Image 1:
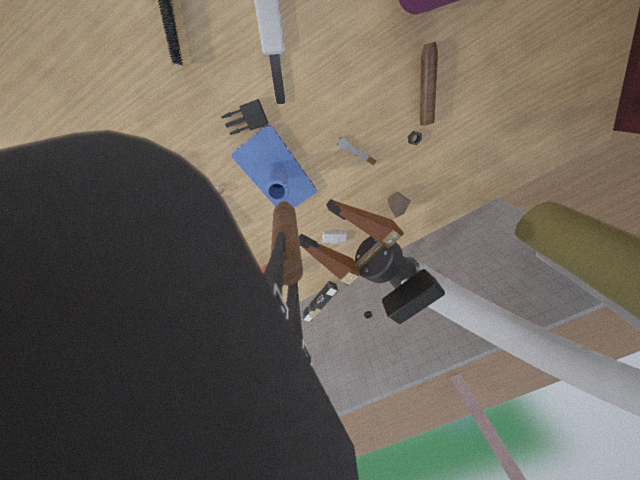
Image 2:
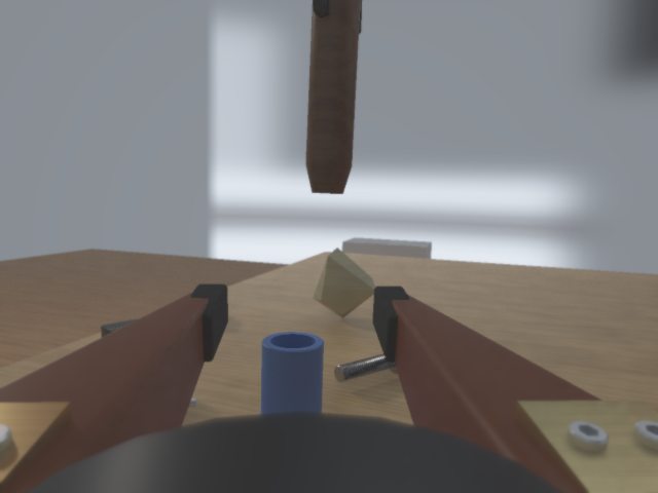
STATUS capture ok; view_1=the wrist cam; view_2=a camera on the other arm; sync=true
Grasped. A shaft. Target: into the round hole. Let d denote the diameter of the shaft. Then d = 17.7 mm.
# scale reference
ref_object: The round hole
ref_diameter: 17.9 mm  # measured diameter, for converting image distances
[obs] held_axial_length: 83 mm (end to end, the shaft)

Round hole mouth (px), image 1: (276, 191)
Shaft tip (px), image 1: (284, 207)
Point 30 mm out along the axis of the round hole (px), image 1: (276, 203)
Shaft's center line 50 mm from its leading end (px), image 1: (285, 239)
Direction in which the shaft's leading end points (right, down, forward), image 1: [-0.16, -0.52, 0.84]
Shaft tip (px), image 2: (327, 193)
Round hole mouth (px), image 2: (293, 340)
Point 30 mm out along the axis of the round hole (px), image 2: (294, 266)
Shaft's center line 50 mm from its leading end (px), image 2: (333, 58)
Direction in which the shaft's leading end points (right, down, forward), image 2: [-0.05, 0.99, 0.10]
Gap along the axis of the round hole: 58 mm
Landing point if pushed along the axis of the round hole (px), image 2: (323, 341)
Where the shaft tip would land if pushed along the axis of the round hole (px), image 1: (283, 183)

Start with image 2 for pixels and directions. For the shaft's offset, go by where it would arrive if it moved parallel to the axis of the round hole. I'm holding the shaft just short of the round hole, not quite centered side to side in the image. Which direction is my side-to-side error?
Rightward.

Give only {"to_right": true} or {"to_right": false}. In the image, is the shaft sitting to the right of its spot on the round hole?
{"to_right": true}

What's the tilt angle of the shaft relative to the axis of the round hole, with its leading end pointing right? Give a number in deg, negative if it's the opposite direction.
-1

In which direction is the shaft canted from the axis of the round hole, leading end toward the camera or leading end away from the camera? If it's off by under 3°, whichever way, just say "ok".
ok
